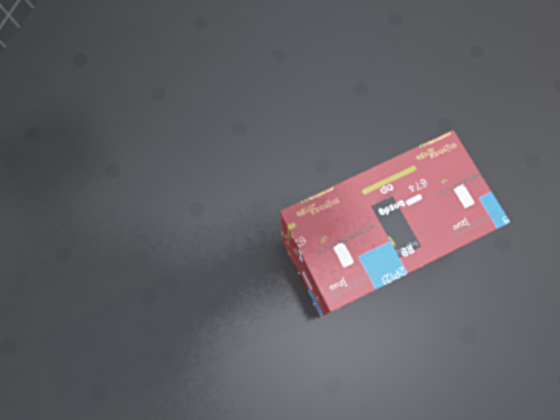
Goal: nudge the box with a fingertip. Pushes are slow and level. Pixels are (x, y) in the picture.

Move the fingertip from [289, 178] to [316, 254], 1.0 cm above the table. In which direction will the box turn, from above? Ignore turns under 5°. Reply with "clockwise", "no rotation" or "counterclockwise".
counterclockwise
